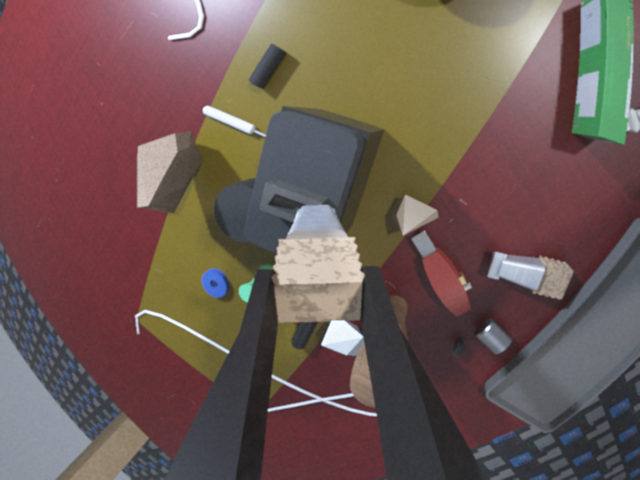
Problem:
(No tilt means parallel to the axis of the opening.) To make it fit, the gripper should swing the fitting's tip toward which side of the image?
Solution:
Right

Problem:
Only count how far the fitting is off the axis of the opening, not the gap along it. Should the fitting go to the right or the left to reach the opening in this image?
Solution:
The left

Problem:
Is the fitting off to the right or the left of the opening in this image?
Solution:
The right

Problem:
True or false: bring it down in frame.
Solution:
False

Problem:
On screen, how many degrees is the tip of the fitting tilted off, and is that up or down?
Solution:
6°, up

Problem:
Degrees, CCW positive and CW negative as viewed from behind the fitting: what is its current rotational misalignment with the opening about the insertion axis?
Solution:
17°

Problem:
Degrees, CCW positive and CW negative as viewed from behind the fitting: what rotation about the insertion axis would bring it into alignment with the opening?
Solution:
-17°

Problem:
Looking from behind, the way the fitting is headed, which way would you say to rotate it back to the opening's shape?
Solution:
Clockwise.
